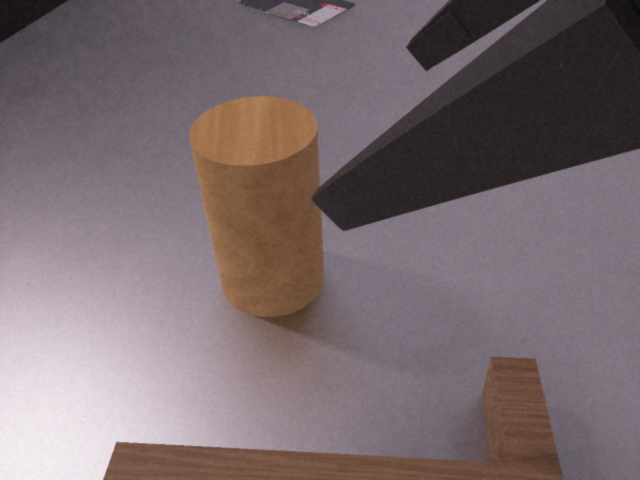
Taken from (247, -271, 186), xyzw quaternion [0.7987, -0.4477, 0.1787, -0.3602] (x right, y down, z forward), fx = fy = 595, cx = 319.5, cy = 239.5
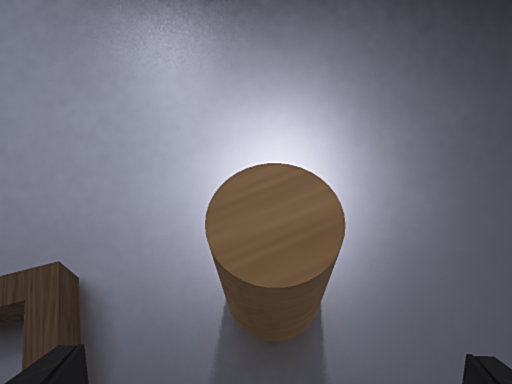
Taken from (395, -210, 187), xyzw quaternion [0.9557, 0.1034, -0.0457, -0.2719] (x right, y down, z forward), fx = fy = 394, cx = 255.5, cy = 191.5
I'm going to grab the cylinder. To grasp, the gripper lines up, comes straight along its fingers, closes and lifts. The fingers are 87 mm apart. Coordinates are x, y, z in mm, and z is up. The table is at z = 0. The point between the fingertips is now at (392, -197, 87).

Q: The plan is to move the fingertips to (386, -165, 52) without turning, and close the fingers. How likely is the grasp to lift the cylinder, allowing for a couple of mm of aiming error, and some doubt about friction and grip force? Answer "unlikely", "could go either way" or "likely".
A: could go either way
